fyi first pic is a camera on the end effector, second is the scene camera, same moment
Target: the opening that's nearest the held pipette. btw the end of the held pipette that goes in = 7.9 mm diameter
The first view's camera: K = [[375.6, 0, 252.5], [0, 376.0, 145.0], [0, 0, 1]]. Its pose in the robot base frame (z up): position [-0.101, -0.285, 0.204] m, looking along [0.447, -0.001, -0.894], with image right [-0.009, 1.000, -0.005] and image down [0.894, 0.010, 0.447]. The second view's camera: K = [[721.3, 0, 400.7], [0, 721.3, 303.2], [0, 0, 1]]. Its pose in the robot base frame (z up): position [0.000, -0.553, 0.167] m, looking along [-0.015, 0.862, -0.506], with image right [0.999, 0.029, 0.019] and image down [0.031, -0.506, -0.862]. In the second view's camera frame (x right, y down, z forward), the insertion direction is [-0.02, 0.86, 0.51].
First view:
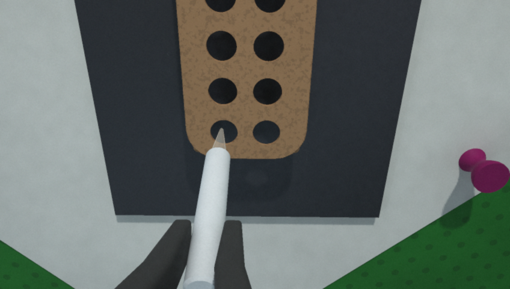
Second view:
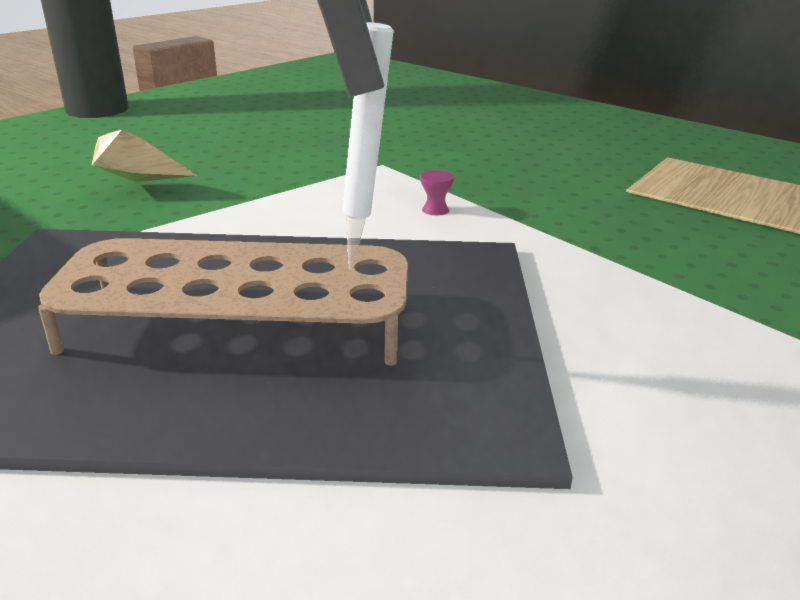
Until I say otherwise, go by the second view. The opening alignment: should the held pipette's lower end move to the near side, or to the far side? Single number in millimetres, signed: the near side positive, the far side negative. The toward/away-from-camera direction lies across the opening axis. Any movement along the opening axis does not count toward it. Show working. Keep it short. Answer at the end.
The second view: leading end at (350, 268), opening at (367, 292)
The first view: leading end at (221, 129), opening at (223, 132)
Let g be the gap along the axis, d the offset away from the second view's camera, and s the offset to the right in the second view
s ≈ -6.7 mm
In the second view it looks 9.5 mm out along the axis: 0.87 g + 0.49 d + 0.01 s = 9.5
In the first view it looks -1.4 mm across the axis (right is positive): 0.96 d + 0.27 s = -1.4
Solving: g = 10.8 mm, d = 0.4 mm
Final answer: 0.4
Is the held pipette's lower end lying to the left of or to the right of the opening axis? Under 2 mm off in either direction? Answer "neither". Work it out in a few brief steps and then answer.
Leading end at (350, 268), opening at (367, 292)
Gap along the axis ≈ 10.7 mm
Pushed straight in, it lands at (350, 292)
Its miss has a component of 16.8 px left
Scale that way ≈ 2.49 px/mm
Offset = 16.8 / 2.49 = 6.7 mm
Final answer: left
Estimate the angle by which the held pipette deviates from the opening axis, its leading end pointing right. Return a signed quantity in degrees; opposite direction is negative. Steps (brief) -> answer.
Leading end at (350, 268)
50 mm back along its center line: (364, 146)
If it were straight, that would be at (348, 145)
The difference has a component of 16.0 px right
At about 2.78 px/mm, that's 16.0 / 2.78 = 5.8 mm
Its back end leans asin(5.8 / 50) = 7° that way, so its leading end points left
Final answer: -7
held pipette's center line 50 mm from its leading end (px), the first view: (213, 196)
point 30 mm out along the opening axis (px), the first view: (219, 160)
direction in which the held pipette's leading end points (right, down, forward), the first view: [0.00, -0.55, 0.84]
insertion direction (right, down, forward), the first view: [0.01, -0.45, 0.89]
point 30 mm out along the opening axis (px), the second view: (367, 224)
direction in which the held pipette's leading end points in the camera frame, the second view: [-0.13, 0.86, 0.50]
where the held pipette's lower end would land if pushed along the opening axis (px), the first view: (223, 121)
